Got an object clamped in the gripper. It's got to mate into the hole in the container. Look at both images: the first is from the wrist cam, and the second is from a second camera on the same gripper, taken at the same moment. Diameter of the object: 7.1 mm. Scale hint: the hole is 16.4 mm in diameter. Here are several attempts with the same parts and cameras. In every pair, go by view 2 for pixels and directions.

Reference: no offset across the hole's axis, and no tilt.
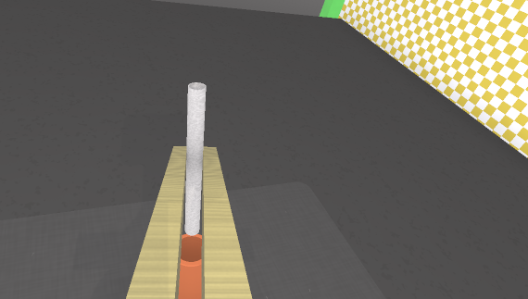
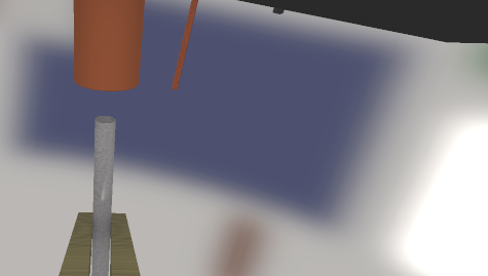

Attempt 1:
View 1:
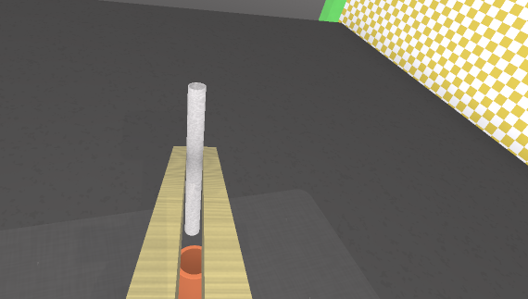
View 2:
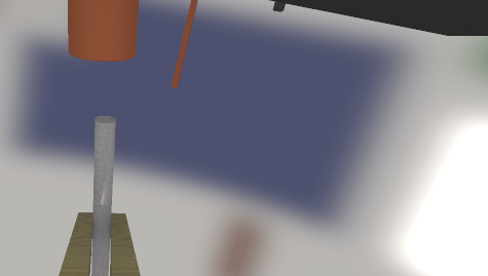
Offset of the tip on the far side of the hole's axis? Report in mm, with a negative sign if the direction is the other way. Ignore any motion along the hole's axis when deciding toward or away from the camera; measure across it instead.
0

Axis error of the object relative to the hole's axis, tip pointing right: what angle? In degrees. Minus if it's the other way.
0

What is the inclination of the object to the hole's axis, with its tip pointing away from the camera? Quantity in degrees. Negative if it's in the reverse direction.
0
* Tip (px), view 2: [105, 119]
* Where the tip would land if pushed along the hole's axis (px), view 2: [107, 54]
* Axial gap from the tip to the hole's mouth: 22 mm
